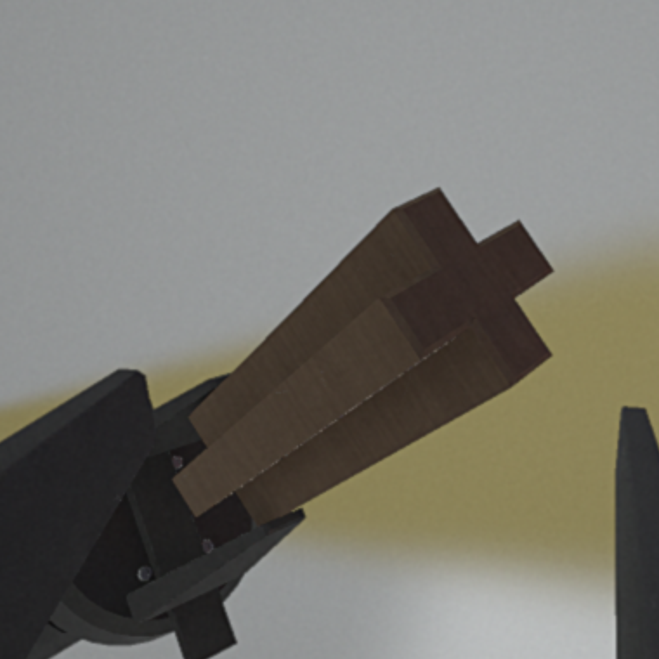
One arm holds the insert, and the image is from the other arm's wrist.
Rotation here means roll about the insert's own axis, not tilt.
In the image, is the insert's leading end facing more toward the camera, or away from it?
Toward
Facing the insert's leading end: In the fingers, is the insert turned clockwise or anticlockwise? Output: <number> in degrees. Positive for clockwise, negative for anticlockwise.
-12
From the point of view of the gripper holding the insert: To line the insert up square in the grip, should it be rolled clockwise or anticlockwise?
Anticlockwise
